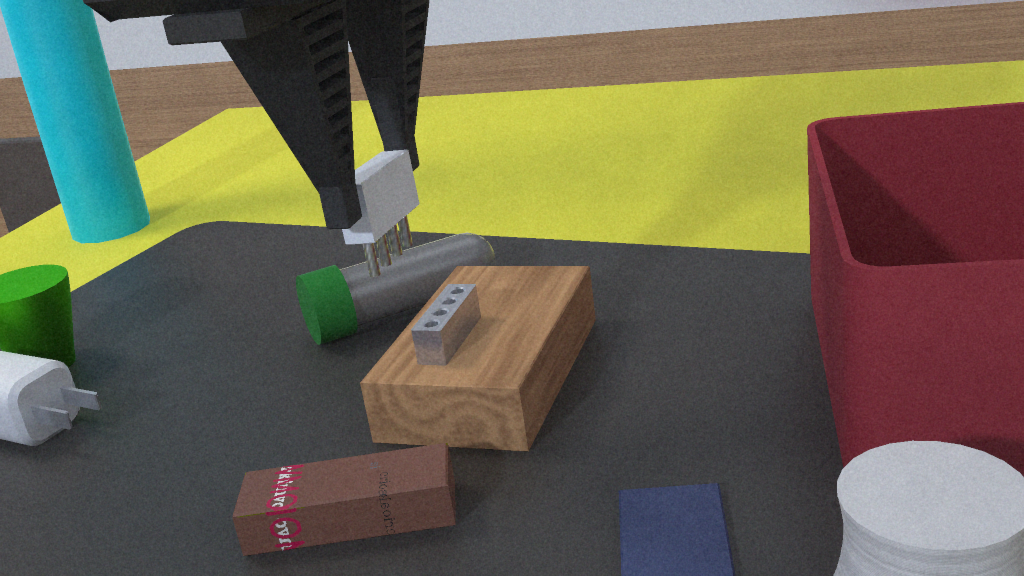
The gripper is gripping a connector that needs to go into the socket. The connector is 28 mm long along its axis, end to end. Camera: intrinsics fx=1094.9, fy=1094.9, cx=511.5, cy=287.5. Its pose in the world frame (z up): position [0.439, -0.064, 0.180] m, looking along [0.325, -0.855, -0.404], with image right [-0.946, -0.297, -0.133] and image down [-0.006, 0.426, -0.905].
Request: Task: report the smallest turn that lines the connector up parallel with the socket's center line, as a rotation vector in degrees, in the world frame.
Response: [-2, -3, 0]

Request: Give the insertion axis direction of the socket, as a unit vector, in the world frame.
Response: [0.00, 0.00, -1.00]

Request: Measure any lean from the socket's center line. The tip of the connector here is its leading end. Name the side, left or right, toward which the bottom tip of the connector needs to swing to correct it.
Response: left

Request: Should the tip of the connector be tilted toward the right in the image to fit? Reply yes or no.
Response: no

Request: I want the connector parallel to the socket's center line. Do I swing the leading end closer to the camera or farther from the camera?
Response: farther

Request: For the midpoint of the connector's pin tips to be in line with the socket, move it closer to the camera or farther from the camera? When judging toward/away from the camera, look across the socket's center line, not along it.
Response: farther

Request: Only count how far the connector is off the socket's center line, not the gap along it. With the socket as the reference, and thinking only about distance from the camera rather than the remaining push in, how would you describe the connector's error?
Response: Closer to the camera than the target

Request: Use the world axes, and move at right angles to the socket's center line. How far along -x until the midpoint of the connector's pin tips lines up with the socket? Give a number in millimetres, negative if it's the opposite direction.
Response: 2.9
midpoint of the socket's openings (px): [444, 306]
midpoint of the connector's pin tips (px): [392, 259]
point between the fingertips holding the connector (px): [376, 195]
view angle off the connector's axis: 72 degrees
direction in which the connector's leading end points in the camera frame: [0.17, 0.92, 0.35]
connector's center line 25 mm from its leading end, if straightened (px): [376, 179]
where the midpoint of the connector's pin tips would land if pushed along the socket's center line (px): [408, 341]
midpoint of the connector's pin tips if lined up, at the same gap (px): [430, 228]
